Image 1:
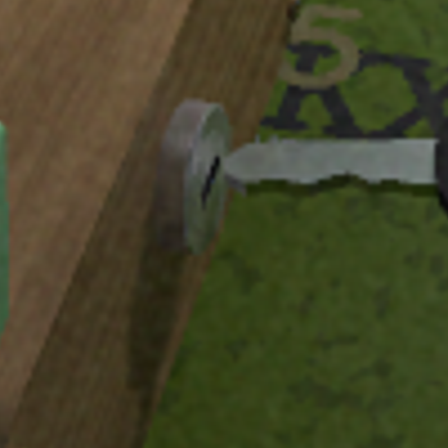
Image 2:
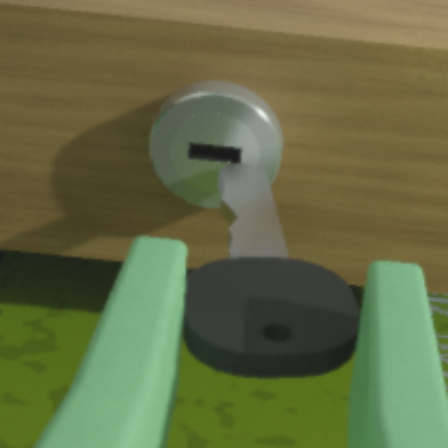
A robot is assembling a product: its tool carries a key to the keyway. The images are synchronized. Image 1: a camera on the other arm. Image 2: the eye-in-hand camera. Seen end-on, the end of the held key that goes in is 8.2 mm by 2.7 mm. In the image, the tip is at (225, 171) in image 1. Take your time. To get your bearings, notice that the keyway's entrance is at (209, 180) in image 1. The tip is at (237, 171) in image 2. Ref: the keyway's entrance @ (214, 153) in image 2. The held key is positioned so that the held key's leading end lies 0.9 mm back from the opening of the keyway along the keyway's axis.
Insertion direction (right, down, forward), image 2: [0.04, -0.52, 0.85]
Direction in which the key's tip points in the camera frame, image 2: [-0.15, -0.51, 0.85]
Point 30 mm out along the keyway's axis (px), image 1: (427, 210)
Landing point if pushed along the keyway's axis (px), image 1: (219, 170)

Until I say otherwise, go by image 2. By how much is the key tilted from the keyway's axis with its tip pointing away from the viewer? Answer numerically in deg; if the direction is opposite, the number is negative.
2

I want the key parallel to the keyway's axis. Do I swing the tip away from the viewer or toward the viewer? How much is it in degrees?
2 deg toward
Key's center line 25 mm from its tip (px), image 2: (256, 253)

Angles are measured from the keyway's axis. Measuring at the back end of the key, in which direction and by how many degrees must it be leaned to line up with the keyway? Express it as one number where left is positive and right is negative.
+10°

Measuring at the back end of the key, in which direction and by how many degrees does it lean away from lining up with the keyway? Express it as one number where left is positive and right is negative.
-10°

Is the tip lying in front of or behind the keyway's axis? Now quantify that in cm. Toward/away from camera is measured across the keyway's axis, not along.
0.19 cm behind
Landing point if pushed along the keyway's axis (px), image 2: (238, 168)

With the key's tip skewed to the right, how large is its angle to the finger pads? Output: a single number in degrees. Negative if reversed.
-10
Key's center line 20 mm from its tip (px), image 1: (370, 168)
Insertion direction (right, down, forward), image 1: [-0.97, -0.13, 0.18]
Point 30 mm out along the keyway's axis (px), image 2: (193, 254)

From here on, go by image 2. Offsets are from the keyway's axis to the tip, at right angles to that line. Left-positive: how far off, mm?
-4.1 mm

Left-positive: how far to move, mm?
4.1 mm

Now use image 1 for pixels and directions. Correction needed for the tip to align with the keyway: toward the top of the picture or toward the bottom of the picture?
Down

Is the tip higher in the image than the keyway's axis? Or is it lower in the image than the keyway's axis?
Higher
